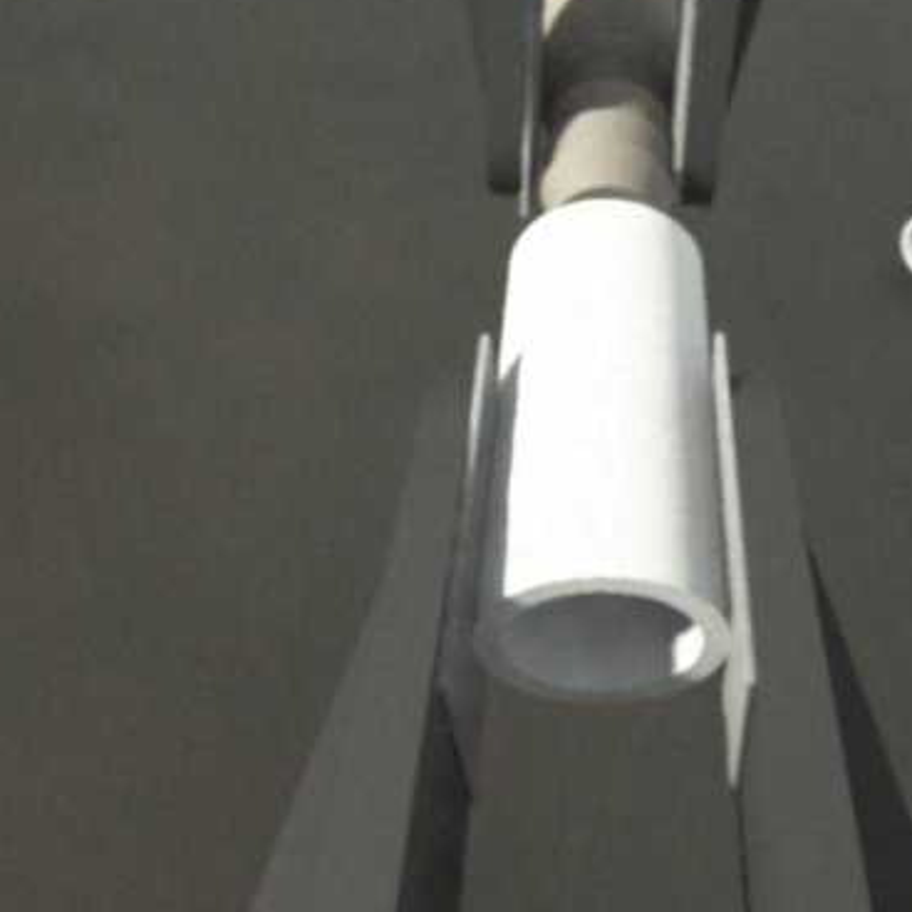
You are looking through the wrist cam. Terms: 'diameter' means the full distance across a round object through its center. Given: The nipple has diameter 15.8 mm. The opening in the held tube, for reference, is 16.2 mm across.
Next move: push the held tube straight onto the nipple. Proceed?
Yes. It's lined up and straight, so push it straight on.
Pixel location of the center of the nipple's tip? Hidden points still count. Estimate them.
(607, 227)
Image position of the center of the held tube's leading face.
(607, 270)
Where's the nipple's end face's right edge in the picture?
(660, 228)
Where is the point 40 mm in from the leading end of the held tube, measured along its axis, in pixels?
(602, 609)
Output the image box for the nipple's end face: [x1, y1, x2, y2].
[553, 186, 660, 265]
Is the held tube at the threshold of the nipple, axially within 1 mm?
No
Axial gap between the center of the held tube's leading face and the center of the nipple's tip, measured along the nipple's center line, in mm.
7.0 mm
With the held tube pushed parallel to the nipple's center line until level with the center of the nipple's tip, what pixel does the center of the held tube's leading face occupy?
(607, 227)
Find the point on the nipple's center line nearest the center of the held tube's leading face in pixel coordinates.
(606, 270)
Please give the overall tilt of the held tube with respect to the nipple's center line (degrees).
0°
